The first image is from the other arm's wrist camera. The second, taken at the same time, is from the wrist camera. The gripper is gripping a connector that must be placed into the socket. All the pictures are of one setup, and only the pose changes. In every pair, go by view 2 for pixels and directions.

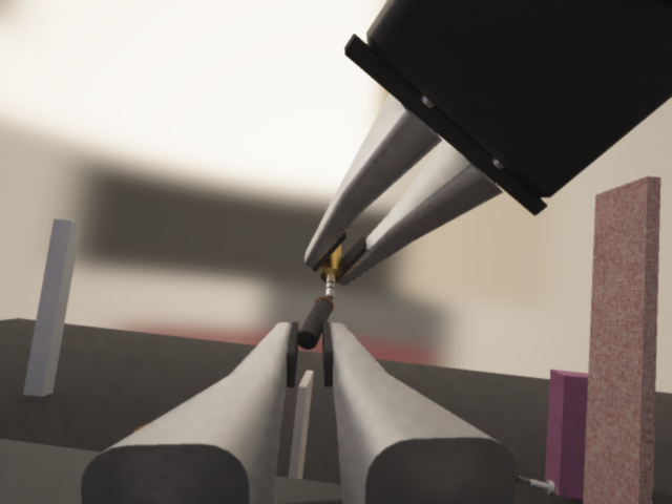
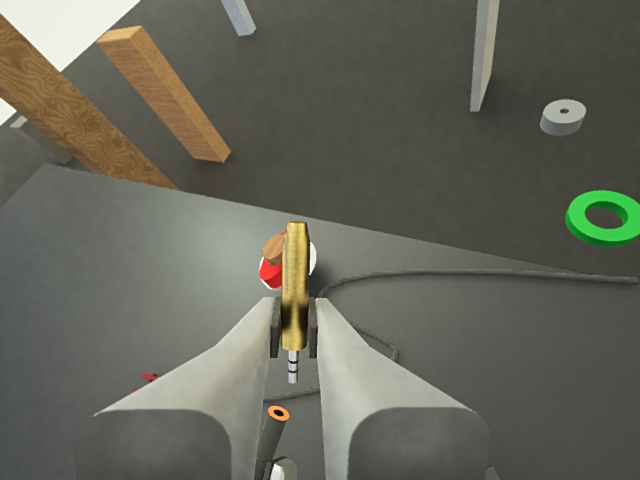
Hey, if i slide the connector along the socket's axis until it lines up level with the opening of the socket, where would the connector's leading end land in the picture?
(281, 411)

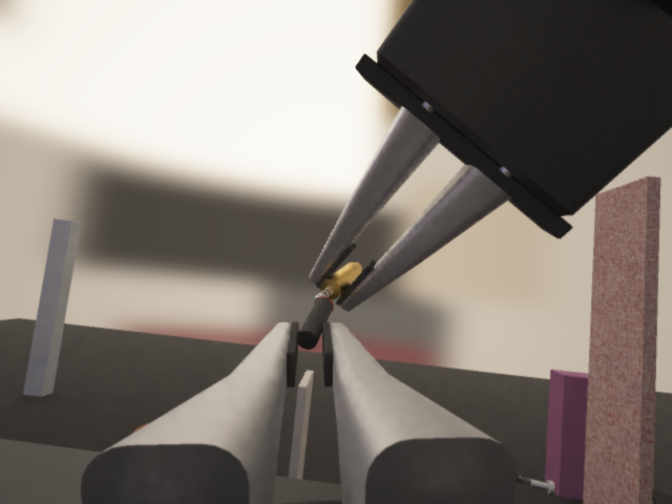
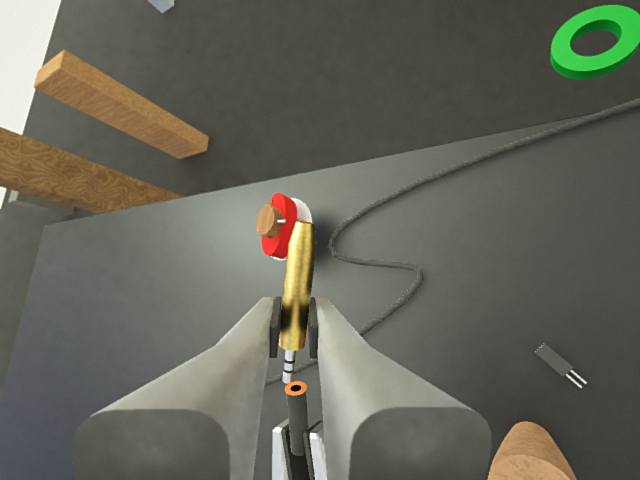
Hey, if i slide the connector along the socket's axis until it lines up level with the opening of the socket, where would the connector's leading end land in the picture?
(287, 387)

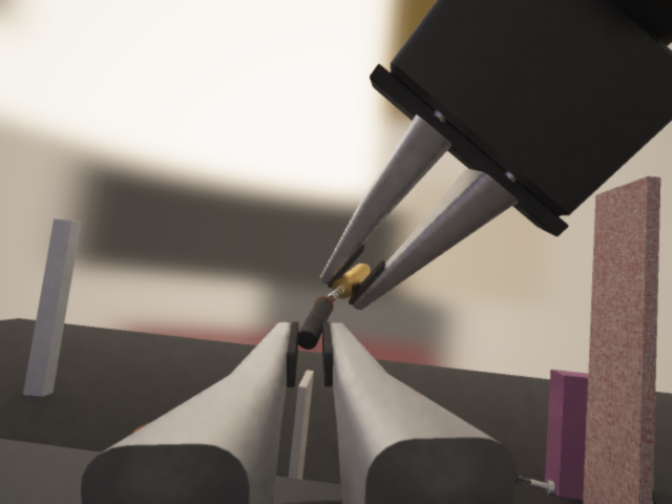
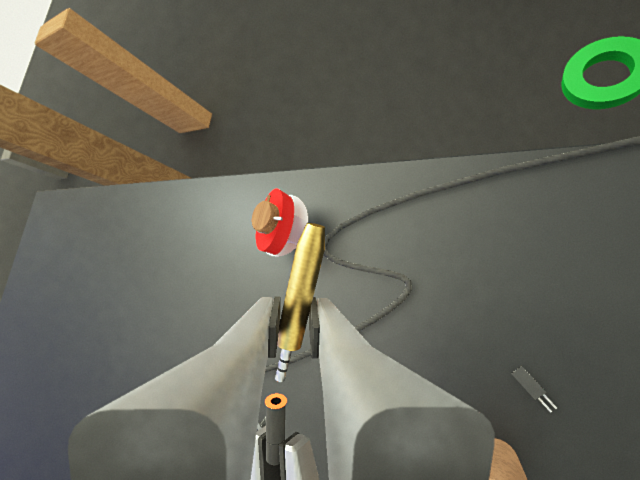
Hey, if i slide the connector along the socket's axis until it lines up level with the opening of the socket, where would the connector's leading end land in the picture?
(279, 401)
